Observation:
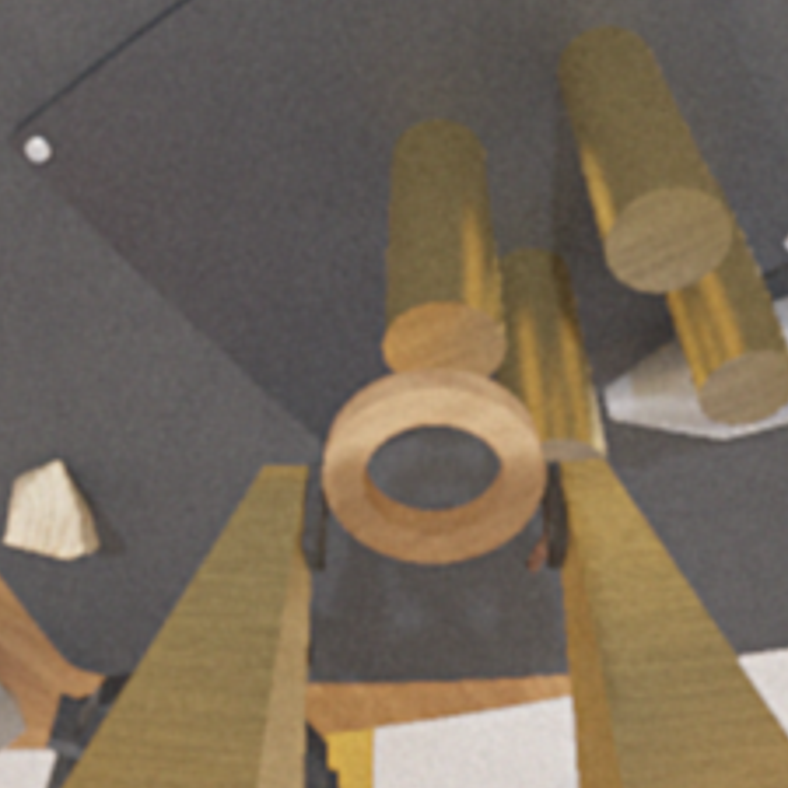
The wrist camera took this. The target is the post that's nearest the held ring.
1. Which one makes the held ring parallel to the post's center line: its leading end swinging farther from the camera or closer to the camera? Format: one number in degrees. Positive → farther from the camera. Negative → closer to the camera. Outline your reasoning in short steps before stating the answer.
If it were straight, the held ring would be seen about 51° from end-on
It's seen about 37° from end-on
Its tail end leans 51 - 37 = 14° closer to the camera, so its leading end points farther from the camera
Answer: -14
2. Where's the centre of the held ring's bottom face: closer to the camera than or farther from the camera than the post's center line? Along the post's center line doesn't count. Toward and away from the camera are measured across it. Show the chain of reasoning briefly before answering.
Leading end at [433, 458], post at [445, 348]
Gap along the axis ≈ 20.6 mm
Pushed straight on, it lands at [431, 356]
Its miss has a component of 8.4 px farther from the camera
Scale that way ≈ 4.52 px/mm
Offset = 8.4 / 4.52 = 1.9 mm
Answer: farther
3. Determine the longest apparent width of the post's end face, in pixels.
121 px
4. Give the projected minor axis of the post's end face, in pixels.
86 px
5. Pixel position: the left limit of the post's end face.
[384, 349]
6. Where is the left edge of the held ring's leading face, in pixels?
[327, 460]
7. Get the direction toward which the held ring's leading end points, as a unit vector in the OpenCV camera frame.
[0.00, -0.41, 0.91]
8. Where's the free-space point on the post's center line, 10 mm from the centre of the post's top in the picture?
[446, 394]
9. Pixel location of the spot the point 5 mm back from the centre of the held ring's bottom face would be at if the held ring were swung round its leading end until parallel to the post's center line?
[434, 486]
